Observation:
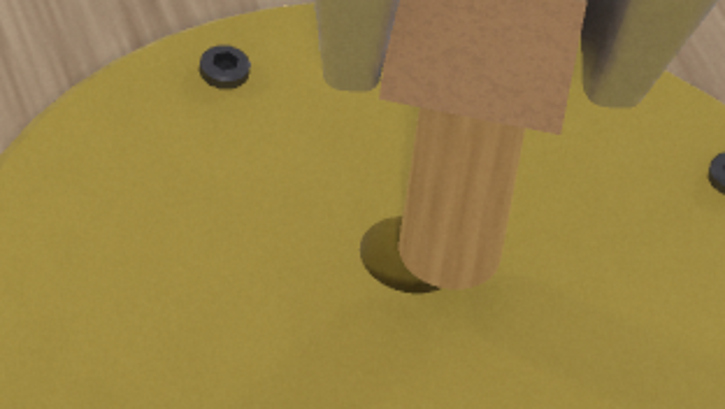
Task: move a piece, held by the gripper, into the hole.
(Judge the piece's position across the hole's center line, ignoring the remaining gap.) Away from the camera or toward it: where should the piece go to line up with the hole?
Away from it
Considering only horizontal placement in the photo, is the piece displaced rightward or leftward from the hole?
It's displaced rightward.
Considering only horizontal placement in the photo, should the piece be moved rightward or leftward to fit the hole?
It should be moved leftward.
